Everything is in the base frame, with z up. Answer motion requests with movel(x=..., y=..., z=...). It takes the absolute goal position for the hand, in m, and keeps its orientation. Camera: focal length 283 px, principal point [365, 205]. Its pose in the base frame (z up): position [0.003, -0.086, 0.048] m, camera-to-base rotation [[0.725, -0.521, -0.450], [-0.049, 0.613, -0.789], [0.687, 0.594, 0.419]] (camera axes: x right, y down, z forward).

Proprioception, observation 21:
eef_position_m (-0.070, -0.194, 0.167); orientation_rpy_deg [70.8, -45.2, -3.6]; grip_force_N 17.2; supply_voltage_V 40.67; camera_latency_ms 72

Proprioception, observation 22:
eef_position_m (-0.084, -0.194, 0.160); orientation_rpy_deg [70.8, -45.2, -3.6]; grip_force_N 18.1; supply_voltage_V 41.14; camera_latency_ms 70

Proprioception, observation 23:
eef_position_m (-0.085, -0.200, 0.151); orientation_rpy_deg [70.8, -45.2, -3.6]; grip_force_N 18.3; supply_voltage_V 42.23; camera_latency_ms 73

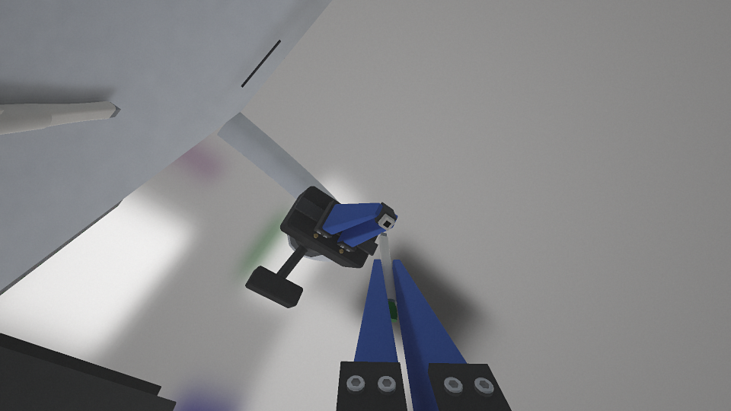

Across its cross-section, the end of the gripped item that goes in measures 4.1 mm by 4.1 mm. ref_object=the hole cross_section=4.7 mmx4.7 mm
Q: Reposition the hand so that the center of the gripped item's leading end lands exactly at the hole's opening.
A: movel(x=-0.081, y=-0.209, z=0.152)

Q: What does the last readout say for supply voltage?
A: 42.23 V
